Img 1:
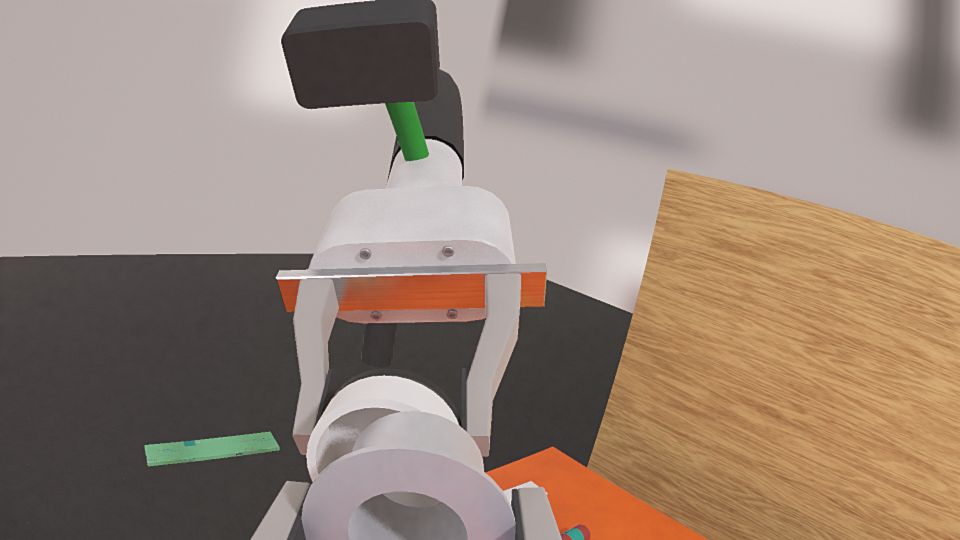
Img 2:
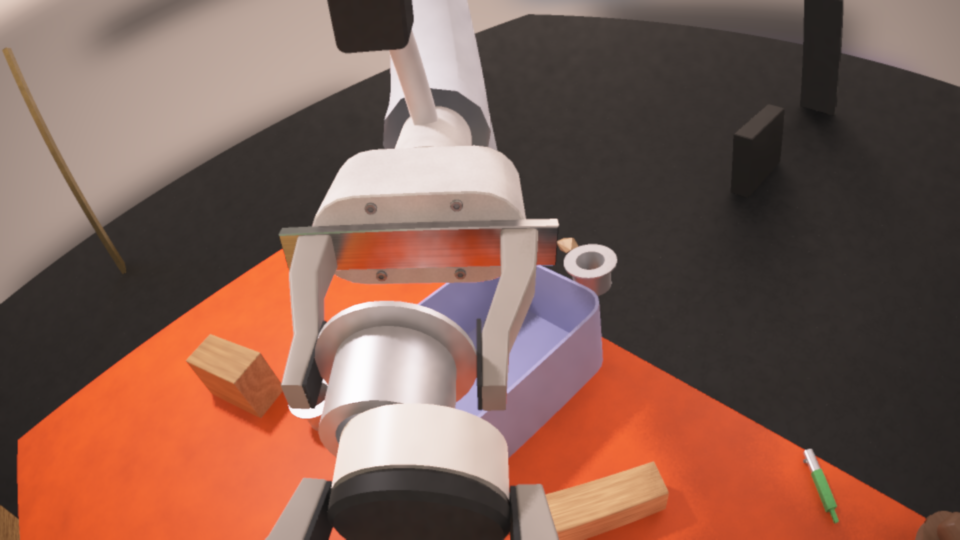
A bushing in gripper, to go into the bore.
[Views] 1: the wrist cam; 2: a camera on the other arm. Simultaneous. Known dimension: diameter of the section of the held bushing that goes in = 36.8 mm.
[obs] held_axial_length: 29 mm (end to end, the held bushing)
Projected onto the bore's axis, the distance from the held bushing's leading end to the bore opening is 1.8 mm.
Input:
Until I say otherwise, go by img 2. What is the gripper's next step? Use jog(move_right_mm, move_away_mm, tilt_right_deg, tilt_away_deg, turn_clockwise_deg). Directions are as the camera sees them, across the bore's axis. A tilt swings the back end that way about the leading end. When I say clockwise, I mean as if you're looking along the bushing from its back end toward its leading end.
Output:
jog(10.1, -0.4, 0, -2, 0)
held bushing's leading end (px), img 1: [416, 469]
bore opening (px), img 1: [382, 469]
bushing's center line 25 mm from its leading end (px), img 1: [408, 527]
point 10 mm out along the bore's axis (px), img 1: [376, 488]
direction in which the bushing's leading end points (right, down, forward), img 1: [-0.03, -0.24, 0.97]
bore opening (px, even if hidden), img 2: [423, 451]
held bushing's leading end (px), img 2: [386, 441]
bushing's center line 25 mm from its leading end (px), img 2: [394, 371]
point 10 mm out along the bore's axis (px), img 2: [425, 420]
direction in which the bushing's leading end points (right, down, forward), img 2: [0.01, 0.63, -0.77]
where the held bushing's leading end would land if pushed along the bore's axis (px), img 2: [385, 447]
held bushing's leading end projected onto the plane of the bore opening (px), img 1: [417, 465]
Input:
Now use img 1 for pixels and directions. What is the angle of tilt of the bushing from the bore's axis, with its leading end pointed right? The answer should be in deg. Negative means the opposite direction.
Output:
-1
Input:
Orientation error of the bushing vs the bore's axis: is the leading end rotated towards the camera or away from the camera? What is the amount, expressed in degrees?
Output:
towards, 2°
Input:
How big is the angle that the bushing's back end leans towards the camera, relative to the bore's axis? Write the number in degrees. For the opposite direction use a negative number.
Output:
-2
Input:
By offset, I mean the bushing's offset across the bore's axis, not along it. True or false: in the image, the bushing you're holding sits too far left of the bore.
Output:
False
